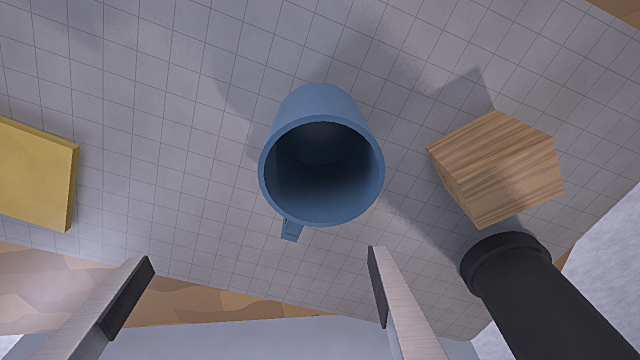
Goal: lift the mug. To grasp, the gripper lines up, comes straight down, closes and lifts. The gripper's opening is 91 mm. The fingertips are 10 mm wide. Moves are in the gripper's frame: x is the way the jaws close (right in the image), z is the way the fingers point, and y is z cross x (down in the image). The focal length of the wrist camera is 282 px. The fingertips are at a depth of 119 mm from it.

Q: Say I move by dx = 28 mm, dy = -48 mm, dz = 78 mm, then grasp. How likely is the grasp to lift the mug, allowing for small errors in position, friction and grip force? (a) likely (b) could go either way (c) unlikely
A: c
